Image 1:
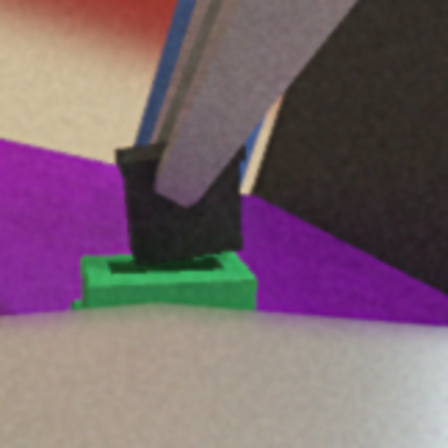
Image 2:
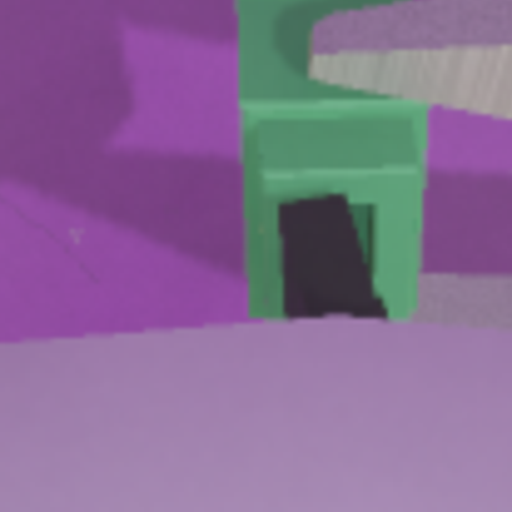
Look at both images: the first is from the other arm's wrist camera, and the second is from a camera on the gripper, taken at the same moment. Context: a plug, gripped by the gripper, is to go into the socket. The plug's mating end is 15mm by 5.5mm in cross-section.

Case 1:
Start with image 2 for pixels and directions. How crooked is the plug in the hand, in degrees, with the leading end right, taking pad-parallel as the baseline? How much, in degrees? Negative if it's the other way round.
-12.7
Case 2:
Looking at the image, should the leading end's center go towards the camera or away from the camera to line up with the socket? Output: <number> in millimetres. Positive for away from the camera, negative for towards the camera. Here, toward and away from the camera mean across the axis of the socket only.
+3.4
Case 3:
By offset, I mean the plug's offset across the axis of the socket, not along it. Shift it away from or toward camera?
Away
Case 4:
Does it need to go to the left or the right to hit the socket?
right
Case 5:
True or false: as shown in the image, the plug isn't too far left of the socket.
False
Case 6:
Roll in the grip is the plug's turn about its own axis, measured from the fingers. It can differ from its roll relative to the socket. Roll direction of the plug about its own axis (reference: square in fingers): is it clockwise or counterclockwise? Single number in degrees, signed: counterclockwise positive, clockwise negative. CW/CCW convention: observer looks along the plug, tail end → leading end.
+0.4
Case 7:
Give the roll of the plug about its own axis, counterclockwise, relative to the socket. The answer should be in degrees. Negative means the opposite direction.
+2.0
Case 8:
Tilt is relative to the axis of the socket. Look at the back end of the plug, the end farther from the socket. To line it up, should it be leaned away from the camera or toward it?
Toward it
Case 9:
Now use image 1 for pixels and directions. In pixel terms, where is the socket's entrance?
(165, 265)
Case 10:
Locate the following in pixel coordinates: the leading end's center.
(185, 251)
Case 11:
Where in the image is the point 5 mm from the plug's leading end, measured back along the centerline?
(183, 218)
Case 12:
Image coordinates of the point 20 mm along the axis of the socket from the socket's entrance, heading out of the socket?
(166, 118)
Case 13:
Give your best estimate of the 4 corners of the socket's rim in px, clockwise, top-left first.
(106, 261), (216, 257), (225, 269), (110, 274)
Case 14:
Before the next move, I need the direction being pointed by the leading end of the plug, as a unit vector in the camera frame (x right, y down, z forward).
[0.07, 0.90, 0.43]
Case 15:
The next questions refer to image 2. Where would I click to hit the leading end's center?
(313, 256)
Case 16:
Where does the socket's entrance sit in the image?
(339, 272)
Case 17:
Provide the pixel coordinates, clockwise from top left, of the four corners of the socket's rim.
(303, 205), (376, 203), (372, 334), (304, 337)
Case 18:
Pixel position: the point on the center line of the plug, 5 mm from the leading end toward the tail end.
(325, 302)
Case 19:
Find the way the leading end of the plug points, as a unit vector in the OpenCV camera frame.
[-0.22, -0.75, 0.63]
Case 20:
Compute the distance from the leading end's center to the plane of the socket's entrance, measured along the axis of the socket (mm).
1.3
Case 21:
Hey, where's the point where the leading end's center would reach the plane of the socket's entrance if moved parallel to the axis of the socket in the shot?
(312, 246)
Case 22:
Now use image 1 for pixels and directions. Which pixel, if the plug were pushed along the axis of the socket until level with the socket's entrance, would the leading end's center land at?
(185, 260)
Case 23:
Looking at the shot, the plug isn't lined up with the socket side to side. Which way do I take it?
Left
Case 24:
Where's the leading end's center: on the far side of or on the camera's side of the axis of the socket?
far side
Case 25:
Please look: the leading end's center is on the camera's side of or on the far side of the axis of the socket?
far side
